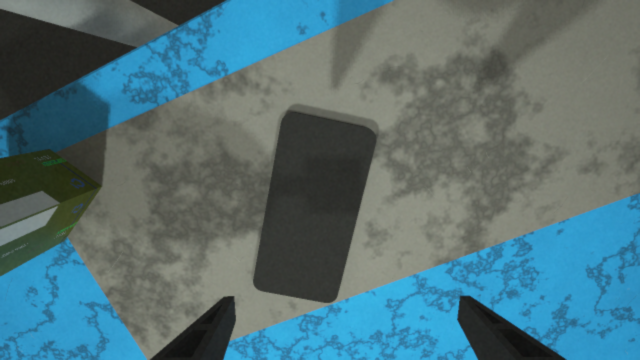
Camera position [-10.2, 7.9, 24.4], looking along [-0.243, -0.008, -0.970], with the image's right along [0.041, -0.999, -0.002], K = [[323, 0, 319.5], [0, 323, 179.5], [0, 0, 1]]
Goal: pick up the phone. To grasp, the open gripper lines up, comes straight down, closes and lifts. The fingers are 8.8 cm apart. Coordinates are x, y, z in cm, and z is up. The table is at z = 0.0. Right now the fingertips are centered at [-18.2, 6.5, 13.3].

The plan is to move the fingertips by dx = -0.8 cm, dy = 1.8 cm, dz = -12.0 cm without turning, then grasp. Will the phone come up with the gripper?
No

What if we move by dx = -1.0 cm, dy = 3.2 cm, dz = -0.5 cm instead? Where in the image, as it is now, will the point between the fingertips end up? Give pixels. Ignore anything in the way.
[268, 319]

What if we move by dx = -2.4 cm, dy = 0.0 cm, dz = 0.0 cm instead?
[343, 358]

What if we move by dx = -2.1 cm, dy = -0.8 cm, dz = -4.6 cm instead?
[352, 289]

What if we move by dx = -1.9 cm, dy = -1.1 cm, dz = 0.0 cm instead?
[370, 350]

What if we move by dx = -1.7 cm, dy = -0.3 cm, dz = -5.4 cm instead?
[343, 274]

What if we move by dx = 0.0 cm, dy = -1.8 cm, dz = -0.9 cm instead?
[387, 296]
